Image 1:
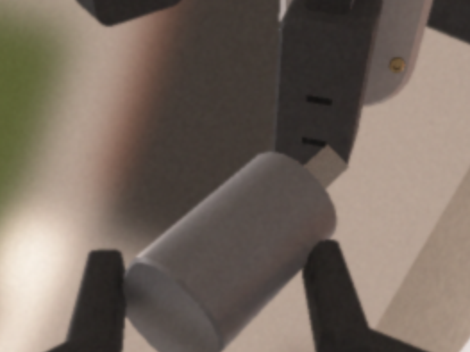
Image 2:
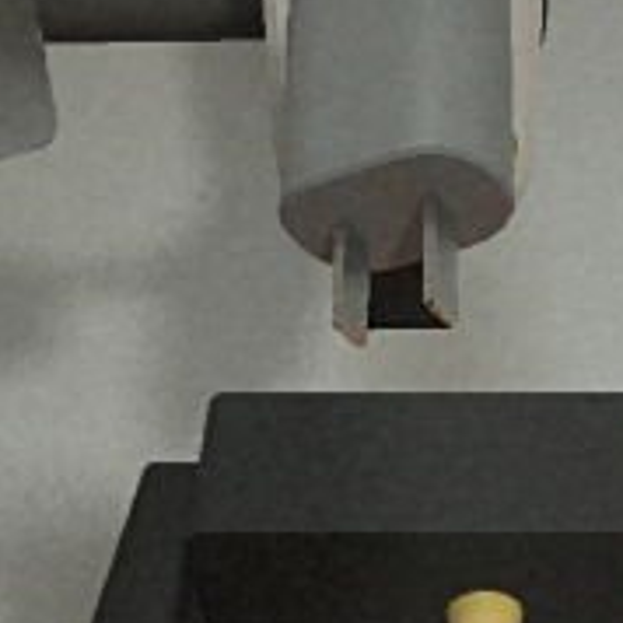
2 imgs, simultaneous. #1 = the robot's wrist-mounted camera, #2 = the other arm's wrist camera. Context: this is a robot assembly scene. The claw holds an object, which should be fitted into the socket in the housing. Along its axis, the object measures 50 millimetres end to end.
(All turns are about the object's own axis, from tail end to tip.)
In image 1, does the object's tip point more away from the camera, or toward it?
Away
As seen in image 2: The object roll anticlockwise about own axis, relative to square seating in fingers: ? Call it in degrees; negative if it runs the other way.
26
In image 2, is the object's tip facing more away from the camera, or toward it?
Toward
